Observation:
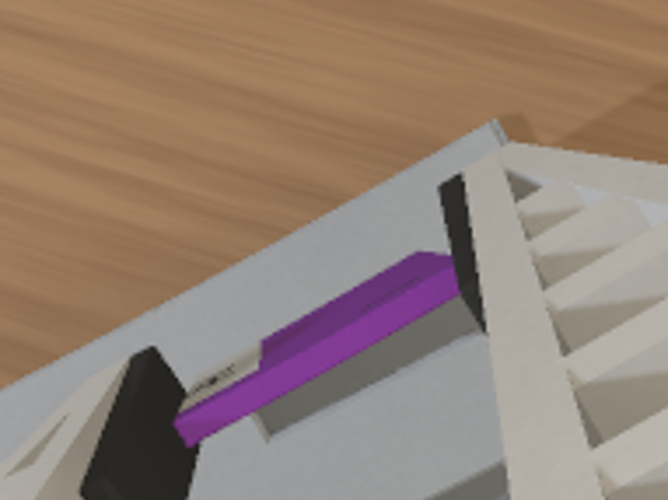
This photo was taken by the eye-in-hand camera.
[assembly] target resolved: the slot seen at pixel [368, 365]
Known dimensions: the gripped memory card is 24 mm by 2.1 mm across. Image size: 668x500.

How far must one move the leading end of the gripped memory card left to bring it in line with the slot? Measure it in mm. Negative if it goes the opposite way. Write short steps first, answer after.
Leading end at [313, 323], slot at [368, 365]
Gap along the axis ≈ 9.3 mm
Pushed straight in, it lands at [328, 307]
Its miss has a component of 40.4 px left
Scale that way ≈ 9.81 px/mm
Offset = 40.4 / 9.81 = 4.1 mm
=> -4.1

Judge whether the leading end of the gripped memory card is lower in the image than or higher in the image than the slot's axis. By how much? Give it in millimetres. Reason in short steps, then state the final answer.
Leading end at [313, 323], slot at [368, 365]
Gap along the axis ≈ 9.3 mm
Pushed straight in, it lands at [328, 307]
Its miss has a component of 57.4 px toward the top of the picture
Scale that way ≈ 9.65 px/mm
Offset = 57.4 / 9.65 = 5.9 mm
=> Higher, 5.9 mm

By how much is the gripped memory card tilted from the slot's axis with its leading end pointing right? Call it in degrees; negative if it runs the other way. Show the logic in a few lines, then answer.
Leading end at [313, 323]
30 mm back along its center line: [326, 351]
If it were straight, that would be at [243, 393]
The difference has a component of 81.1 px right
At about 13.59 px/mm, that's 81.1 / 13.59 = 6.0 mm
Its back end leans asin(6.0 / 30) = 12° that way, so its leading end points left
=> -12

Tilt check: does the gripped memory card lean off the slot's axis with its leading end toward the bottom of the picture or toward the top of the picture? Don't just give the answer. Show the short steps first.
Leading end at [313, 323]
30 mm back along its center line: [326, 351]
If it were straight, that would be at [243, 393]
The difference has a component of 42.6 px toward the top of the picture
At about 13.36 px/mm, that's 42.6 / 13.36 = 3.2 mm
Its back end leans asin(3.2 / 30) = 6° that way, so its leading end points toward the bottom of the picture
=> Down

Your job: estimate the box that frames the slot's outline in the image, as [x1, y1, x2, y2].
[250, 288, 490, 438]

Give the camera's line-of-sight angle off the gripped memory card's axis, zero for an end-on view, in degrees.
4 degrees

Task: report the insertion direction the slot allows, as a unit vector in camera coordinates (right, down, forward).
[0.21, 0.05, 0.98]

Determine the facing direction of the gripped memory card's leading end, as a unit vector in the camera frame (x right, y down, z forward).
[0.01, 0.16, 0.99]
